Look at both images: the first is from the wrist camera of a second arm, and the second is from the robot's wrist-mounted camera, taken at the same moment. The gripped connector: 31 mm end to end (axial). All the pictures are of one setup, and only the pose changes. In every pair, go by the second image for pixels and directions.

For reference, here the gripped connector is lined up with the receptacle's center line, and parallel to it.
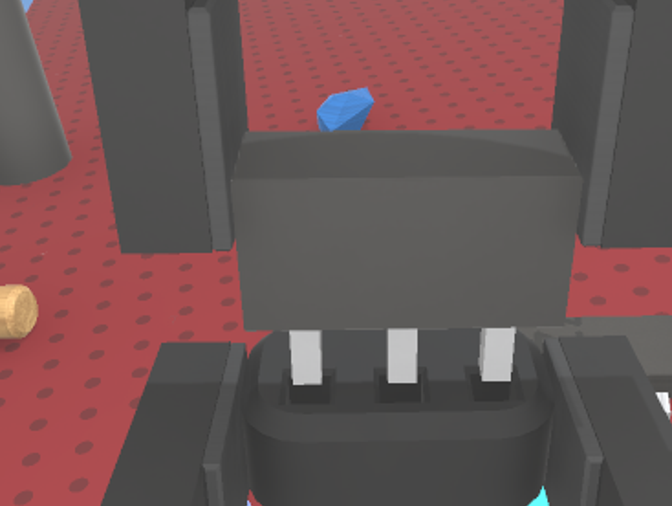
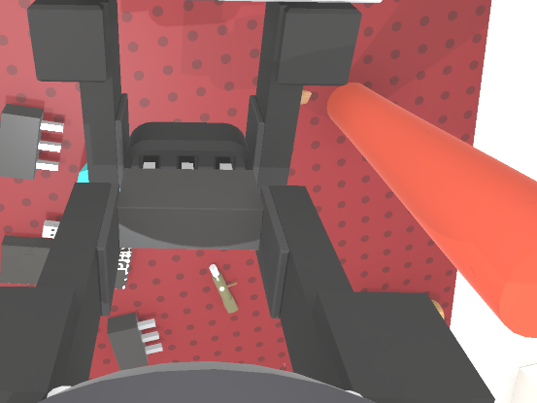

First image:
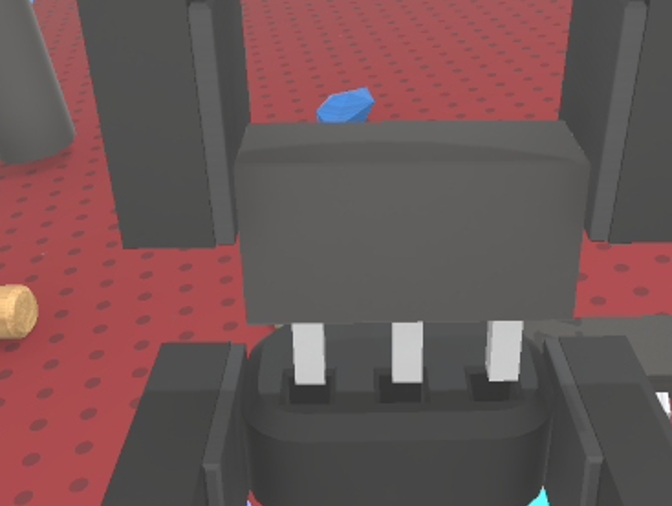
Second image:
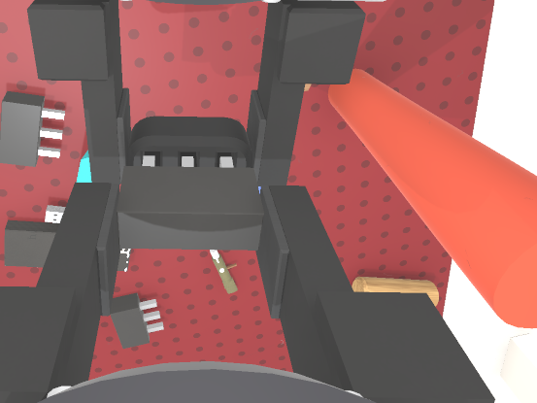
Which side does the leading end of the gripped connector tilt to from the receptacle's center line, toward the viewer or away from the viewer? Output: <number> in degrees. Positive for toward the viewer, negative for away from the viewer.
3

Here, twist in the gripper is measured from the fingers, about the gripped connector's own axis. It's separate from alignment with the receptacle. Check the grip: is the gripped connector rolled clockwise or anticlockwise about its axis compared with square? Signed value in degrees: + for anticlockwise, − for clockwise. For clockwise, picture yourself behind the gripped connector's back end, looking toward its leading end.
0

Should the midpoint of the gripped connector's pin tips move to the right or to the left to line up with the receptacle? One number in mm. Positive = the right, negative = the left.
0.4

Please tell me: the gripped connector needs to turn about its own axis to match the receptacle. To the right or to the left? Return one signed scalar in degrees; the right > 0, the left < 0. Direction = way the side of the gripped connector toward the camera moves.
0

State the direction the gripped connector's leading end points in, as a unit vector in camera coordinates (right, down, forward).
[0.01, -0.51, 0.86]

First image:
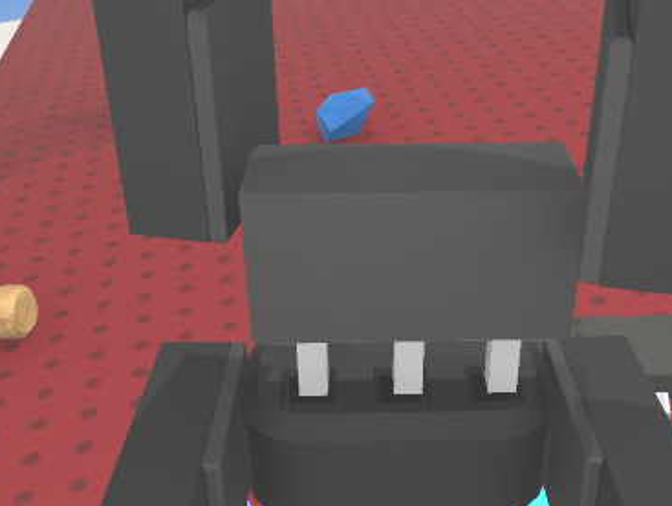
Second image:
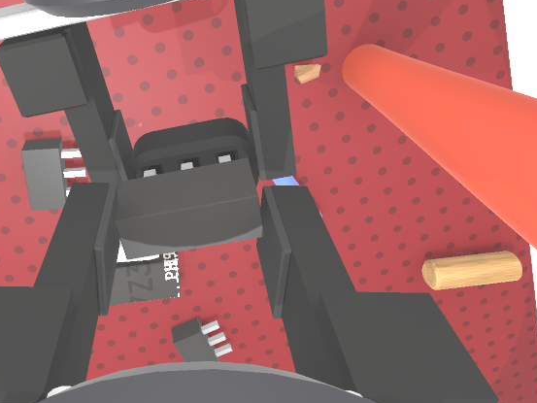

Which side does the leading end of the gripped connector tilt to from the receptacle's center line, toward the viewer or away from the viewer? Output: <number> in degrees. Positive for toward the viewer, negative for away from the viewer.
0

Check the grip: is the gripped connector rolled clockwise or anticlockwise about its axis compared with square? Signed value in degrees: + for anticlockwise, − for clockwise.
13

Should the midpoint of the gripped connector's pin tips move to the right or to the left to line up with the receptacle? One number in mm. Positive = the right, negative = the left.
0.8

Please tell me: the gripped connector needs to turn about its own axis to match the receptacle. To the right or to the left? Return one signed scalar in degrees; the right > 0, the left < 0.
0

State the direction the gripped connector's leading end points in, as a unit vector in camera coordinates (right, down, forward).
[0.01, -0.42, 0.91]

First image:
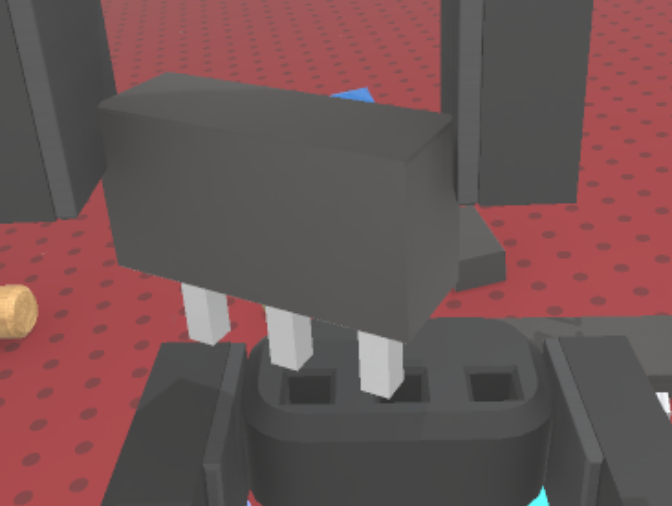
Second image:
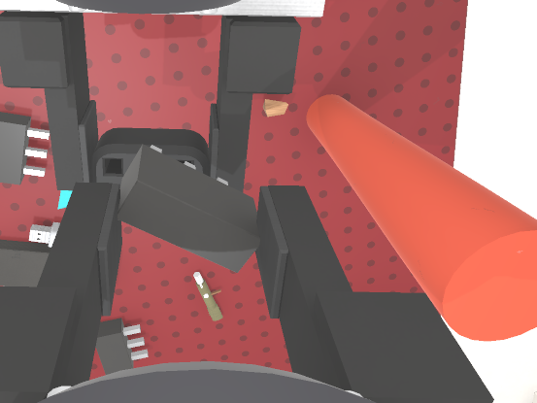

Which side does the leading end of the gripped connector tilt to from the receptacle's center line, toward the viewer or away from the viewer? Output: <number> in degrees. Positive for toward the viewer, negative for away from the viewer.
2

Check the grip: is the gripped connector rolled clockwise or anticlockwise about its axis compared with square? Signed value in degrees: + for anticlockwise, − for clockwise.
-28

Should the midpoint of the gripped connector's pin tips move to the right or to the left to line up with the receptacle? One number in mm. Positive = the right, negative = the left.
-12.8

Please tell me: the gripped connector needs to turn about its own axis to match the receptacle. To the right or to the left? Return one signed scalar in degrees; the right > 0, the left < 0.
-28

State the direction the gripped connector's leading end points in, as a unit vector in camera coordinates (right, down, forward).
[0.01, -0.42, 0.91]

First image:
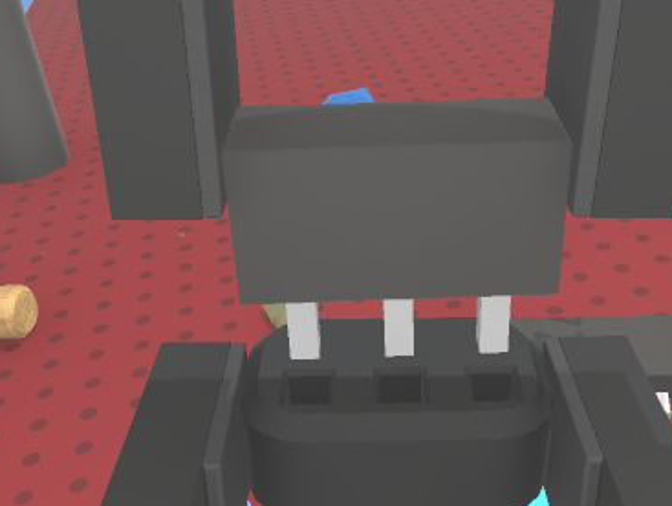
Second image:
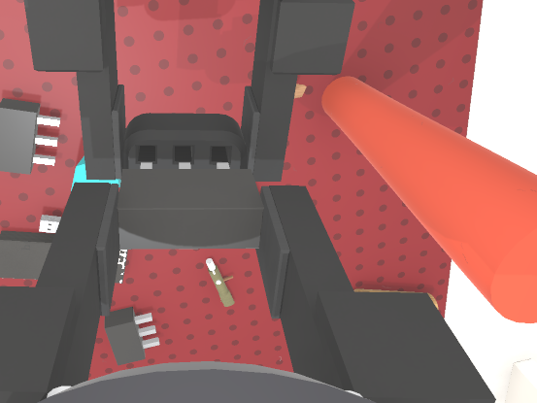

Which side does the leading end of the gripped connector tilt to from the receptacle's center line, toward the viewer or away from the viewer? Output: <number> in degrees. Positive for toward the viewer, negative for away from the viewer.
0

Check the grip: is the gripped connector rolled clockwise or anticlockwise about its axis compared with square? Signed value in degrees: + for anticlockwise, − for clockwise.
0

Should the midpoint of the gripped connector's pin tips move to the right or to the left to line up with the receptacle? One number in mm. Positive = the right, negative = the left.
-0.1

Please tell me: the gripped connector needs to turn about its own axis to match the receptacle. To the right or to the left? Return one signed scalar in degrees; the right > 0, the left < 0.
0

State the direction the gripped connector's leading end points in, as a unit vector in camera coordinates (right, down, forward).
[-0.03, -0.42, 0.91]

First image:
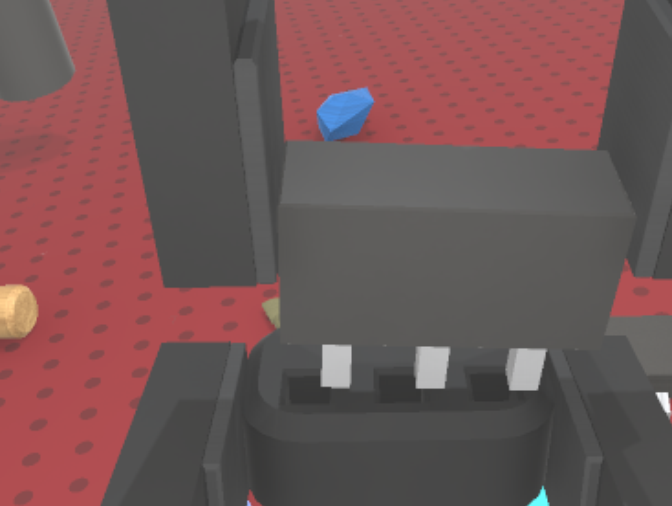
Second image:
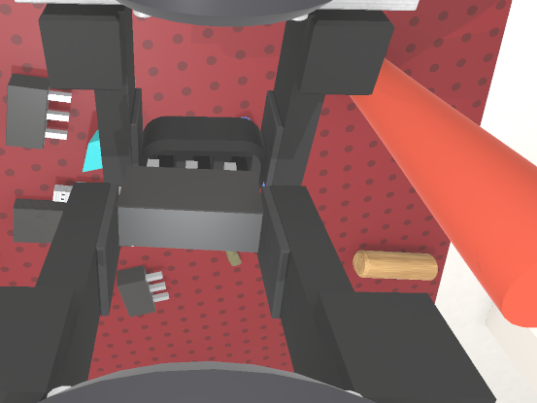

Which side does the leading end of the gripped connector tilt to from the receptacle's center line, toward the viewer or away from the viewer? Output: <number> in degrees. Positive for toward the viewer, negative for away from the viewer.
-7

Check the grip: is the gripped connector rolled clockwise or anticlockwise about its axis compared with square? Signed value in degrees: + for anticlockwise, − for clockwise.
0

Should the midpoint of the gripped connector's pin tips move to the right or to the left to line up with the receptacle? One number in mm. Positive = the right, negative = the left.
3.6

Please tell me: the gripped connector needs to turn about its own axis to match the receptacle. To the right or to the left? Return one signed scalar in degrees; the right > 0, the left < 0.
0

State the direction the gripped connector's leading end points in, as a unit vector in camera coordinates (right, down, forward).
[0.06, -0.45, 0.89]
